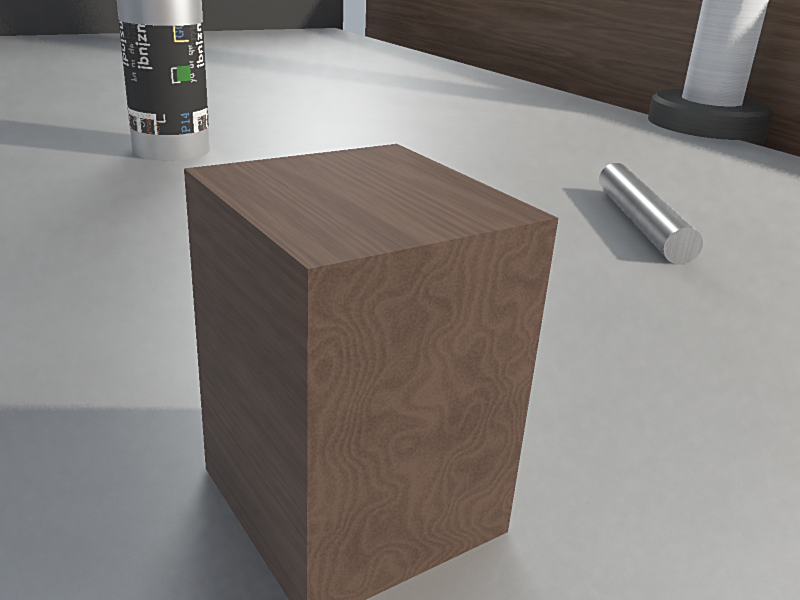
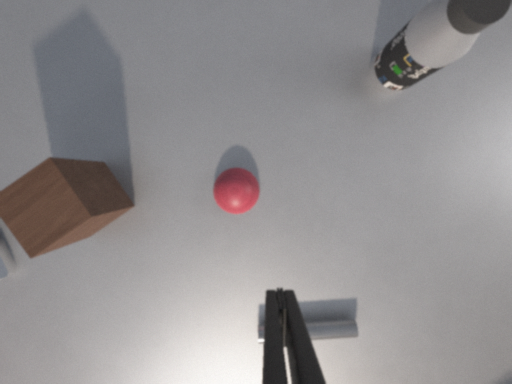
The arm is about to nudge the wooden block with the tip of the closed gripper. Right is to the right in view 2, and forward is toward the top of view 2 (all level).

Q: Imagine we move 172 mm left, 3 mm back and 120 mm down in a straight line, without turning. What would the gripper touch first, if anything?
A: The wooden block
